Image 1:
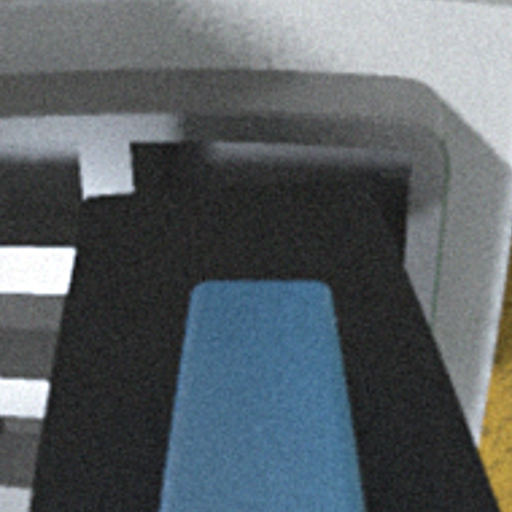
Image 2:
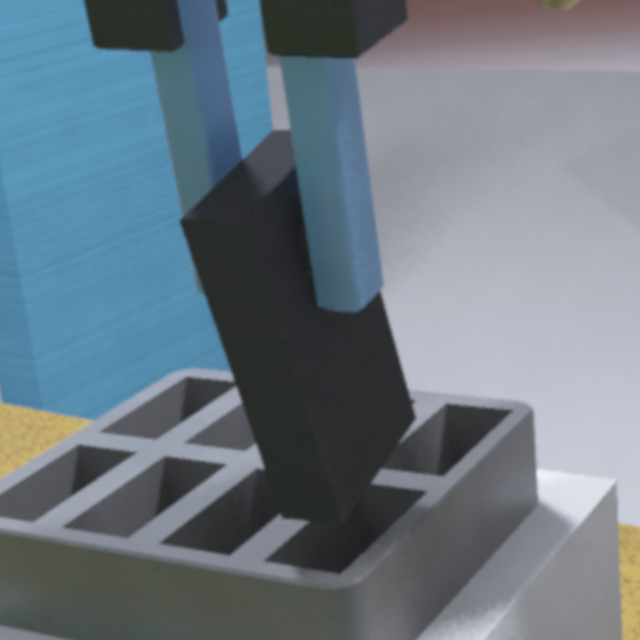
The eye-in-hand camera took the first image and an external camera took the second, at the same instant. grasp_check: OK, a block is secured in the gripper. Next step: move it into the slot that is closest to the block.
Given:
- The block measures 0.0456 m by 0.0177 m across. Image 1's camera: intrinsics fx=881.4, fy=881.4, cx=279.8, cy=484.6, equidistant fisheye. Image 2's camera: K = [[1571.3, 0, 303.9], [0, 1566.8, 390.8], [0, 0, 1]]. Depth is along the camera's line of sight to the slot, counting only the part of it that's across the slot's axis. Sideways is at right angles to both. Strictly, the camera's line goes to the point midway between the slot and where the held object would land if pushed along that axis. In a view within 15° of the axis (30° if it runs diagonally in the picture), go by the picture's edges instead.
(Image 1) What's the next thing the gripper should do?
Swing the block's rear end 14° to the left, pivoting on its tip. Shift the block 4 mm to the right and 2 mm nearer to the camera. Then slide it straight in.
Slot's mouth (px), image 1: [268, 201]
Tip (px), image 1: [229, 232]
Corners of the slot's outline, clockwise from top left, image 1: [129, 140], [413, 152], [404, 266], [138, 250]
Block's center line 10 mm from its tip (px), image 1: [232, 262]
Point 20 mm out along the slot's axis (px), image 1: [249, 248]
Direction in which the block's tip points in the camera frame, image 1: [-0.09, -0.69, 0.72]
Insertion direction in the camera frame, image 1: [0.14, -0.65, 0.75]
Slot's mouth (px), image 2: [348, 525]
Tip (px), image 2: [351, 468]
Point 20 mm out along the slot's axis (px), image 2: [341, 454]
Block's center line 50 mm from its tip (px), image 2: [300, 303]
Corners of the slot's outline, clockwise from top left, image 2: [262, 561], [355, 481], [428, 491], [340, 574]
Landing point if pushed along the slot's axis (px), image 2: [356, 517]
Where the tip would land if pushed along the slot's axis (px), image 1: [244, 200]
